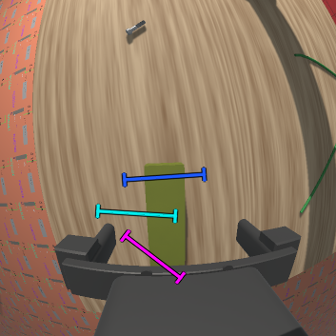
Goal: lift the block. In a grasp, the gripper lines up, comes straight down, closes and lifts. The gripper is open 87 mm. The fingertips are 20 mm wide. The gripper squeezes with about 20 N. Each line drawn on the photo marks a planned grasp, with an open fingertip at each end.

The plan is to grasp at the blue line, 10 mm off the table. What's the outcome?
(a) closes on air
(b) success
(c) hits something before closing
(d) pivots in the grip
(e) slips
b
